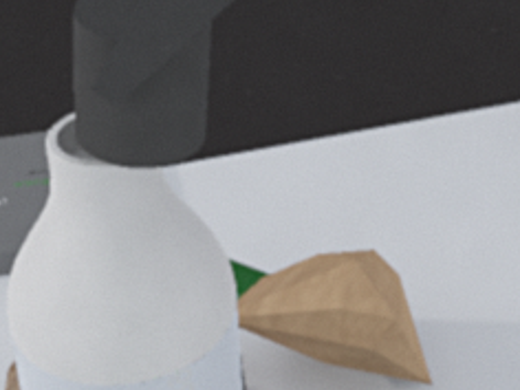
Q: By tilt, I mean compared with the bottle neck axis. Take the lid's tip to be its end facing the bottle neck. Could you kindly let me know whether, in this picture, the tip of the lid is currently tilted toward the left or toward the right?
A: The tip is tilted toward the left.
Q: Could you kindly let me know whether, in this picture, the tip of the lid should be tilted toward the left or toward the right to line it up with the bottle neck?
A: The tip should be tilted toward the right.
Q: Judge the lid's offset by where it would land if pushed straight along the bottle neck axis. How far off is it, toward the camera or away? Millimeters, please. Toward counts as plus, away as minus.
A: +3.7 mm
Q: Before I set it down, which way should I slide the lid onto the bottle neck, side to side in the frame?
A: Left
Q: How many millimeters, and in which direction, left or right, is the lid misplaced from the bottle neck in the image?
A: 8.4 mm, right
